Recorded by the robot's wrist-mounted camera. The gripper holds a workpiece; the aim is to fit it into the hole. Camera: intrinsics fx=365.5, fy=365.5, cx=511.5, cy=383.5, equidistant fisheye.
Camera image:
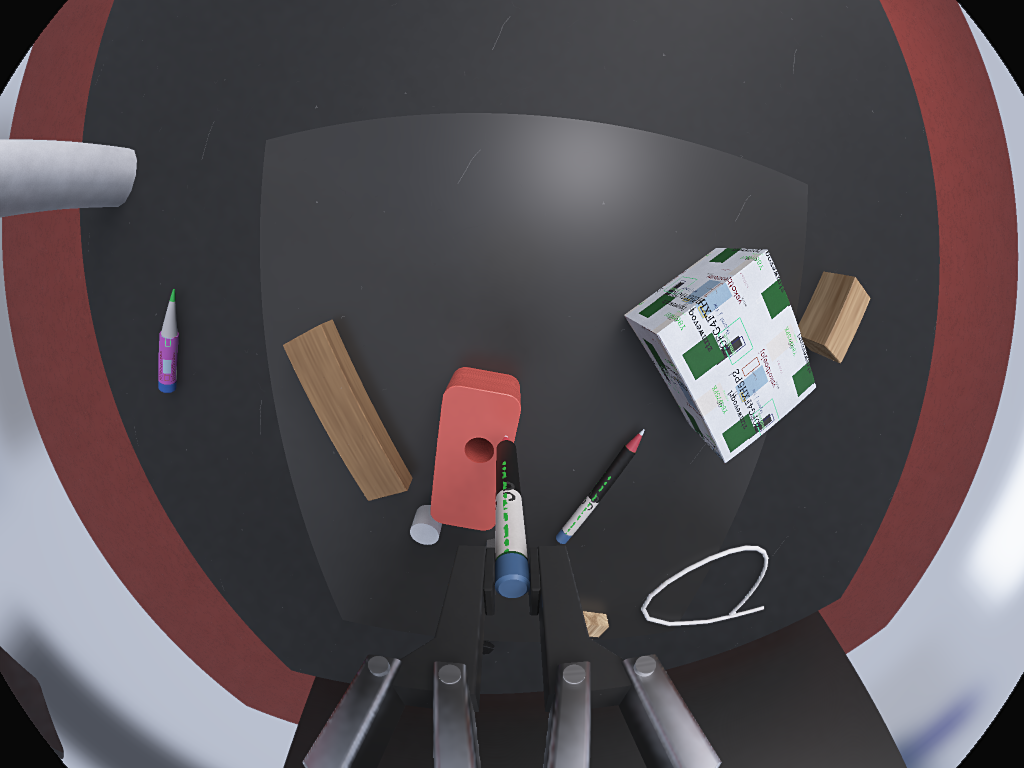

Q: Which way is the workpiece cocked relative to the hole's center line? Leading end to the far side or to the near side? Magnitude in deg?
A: 5.4° to the far side
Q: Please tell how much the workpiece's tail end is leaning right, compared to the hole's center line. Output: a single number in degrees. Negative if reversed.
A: 1.4
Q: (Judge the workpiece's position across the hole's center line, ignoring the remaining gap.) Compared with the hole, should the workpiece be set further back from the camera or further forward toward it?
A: Further back
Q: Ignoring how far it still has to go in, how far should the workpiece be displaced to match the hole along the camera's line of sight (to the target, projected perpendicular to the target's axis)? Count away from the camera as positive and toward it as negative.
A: +14.6 mm
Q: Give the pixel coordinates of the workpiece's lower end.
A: [505, 436]
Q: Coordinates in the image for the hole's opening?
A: [479, 450]
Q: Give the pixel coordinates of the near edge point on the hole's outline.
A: [480, 437]
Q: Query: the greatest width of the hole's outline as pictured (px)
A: 30
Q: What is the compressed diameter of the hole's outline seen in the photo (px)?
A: 25
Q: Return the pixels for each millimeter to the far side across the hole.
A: 1.5
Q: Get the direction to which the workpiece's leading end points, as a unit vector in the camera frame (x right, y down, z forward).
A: [-0.03, -0.25, 0.97]
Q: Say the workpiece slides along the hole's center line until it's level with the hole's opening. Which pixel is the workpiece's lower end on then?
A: [506, 430]
